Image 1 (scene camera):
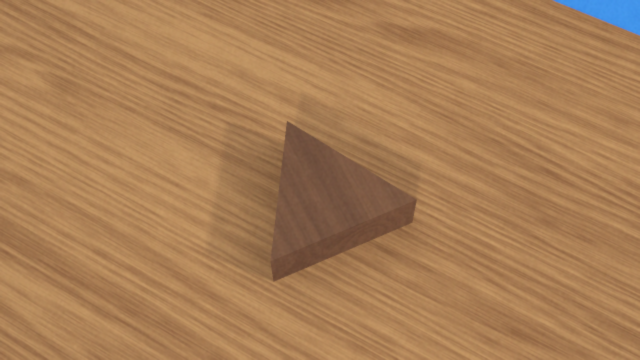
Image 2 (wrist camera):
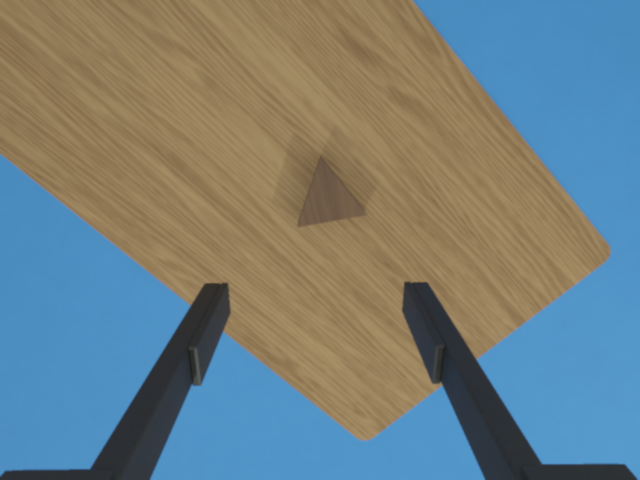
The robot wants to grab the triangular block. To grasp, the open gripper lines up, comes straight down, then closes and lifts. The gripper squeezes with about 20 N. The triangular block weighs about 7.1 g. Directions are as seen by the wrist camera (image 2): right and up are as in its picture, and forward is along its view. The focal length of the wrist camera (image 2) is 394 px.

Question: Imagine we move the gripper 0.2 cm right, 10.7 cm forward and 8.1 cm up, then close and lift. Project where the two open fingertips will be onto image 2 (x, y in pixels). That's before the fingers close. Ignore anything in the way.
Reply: (275, 132) and (368, 132)

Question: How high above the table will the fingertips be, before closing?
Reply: 0.9 cm

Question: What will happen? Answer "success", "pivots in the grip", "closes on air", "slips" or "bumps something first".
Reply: closes on air

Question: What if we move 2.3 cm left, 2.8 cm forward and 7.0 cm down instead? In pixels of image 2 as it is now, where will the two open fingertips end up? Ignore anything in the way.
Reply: (187, 470) and (328, 469)

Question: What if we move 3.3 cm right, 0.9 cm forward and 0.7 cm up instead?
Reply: (335, 273) and (495, 272)
